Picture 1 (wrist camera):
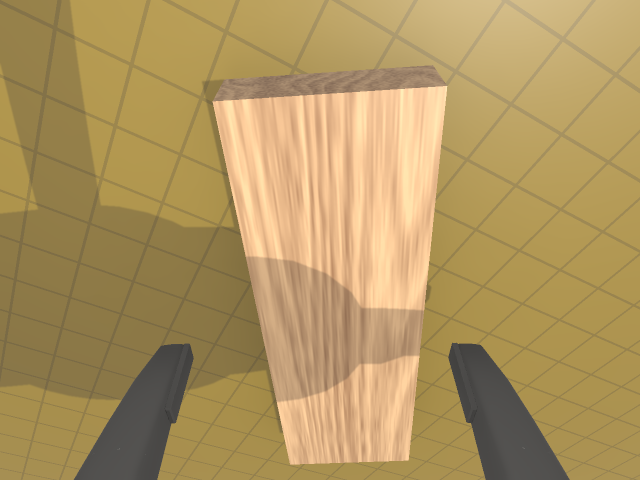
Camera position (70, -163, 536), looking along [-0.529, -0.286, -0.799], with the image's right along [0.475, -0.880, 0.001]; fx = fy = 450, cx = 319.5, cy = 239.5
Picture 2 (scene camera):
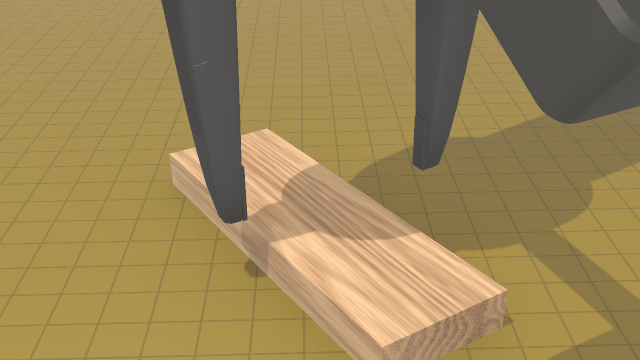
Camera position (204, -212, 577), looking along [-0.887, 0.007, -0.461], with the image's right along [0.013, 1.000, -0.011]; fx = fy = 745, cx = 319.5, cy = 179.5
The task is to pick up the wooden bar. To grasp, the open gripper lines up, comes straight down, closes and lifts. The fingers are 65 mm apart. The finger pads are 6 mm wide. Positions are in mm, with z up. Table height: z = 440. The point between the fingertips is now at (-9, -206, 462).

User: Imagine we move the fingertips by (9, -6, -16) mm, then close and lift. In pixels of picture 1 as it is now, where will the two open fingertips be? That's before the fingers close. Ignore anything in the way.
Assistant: (237, 290) and (474, 290)

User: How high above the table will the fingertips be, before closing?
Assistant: 6 mm

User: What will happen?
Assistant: It's held firmly, and lifts cleanly.
